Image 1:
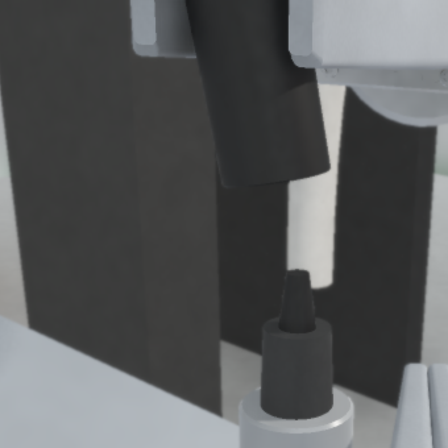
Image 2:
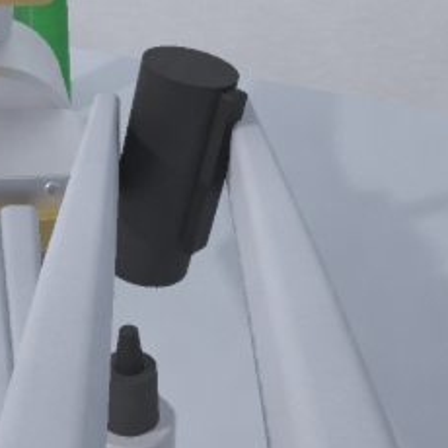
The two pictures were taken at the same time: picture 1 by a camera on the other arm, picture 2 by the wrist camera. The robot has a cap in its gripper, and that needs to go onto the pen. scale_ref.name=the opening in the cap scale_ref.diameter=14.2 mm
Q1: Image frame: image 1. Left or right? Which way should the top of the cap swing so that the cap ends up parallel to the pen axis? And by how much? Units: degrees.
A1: 10° right
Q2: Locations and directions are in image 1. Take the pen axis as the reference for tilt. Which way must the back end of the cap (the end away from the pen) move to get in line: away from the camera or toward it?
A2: Toward it
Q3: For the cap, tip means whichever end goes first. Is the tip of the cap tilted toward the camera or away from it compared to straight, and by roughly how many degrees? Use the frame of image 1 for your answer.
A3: Toward the camera, 5°
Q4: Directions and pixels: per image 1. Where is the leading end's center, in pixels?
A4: (277, 177)
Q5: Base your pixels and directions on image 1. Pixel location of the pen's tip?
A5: (298, 272)
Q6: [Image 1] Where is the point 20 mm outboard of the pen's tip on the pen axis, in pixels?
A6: (299, 152)
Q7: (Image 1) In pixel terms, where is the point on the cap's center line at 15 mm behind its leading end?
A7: (259, 80)
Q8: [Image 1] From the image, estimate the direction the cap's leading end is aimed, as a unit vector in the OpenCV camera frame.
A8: [0.13, 0.94, 0.32]
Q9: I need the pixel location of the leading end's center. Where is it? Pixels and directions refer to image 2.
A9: (144, 261)
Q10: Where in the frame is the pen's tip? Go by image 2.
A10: (128, 330)
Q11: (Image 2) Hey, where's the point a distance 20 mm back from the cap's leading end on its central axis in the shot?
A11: (165, 174)
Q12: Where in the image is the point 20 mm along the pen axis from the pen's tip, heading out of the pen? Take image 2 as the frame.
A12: (127, 248)
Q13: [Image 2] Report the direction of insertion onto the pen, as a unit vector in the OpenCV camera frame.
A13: [0.00, 0.93, 0.36]
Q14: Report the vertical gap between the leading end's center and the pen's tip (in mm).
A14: 16
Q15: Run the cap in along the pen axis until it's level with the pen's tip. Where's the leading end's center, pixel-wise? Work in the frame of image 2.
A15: (144, 325)
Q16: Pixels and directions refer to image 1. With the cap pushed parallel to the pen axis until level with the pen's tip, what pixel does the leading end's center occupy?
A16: (277, 273)
